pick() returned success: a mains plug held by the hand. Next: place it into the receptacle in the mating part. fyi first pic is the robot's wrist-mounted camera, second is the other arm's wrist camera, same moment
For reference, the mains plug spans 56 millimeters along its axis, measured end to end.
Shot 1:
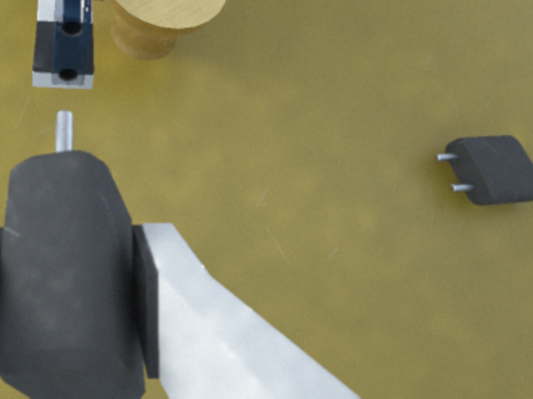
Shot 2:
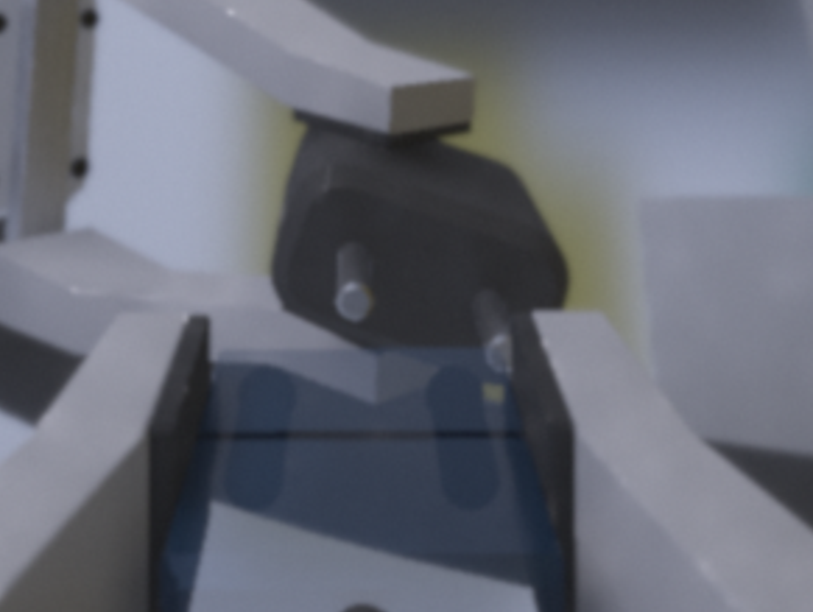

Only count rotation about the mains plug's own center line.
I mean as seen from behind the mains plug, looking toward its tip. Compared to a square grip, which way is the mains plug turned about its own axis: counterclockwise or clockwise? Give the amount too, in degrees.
16° counterclockwise
